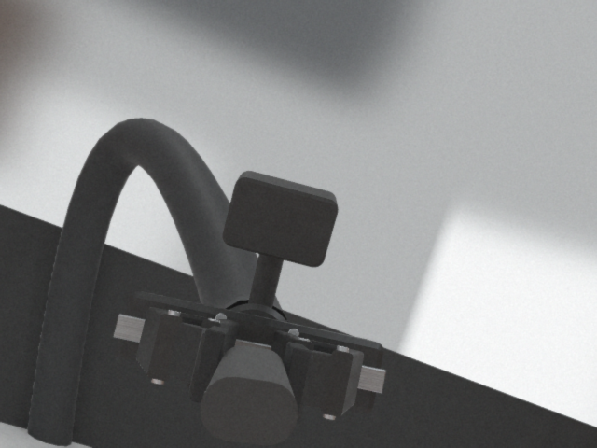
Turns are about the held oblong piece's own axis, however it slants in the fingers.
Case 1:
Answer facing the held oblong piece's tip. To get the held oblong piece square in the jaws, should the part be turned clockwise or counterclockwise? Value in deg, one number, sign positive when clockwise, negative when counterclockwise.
3.8
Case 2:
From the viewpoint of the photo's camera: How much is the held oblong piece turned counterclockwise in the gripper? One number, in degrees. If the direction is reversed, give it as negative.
3.8
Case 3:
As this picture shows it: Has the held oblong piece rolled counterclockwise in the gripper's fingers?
Yes
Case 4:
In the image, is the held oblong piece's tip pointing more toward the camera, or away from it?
Toward
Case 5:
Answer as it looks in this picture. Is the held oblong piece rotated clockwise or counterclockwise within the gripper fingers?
Counterclockwise
